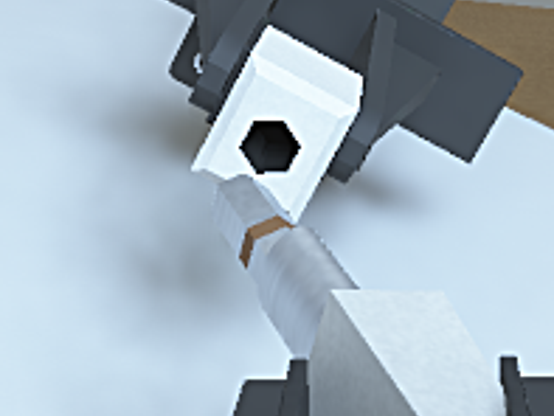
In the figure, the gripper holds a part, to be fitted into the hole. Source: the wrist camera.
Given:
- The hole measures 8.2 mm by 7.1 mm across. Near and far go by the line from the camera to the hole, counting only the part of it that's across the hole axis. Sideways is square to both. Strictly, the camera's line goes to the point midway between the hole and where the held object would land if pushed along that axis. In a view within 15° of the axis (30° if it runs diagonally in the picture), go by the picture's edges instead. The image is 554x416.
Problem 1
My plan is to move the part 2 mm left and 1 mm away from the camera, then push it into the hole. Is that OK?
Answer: Not yet. That move goes the wrong way. Swing the part's rear end 30° left and 4° toward the camera, pivoting on its tip. Twist it 14° clockwise, as seen from its rear end. Move the part 2 mm right and 1 mm away from the camera. Then slide it straight in.
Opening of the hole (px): (270, 147)
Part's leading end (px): (235, 195)
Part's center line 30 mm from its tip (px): (345, 351)
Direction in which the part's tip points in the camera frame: [-0.47, -0.52, 0.72]
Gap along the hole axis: 26 mm
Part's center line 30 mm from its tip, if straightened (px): (193, 294)
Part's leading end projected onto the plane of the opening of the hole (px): (260, 136)
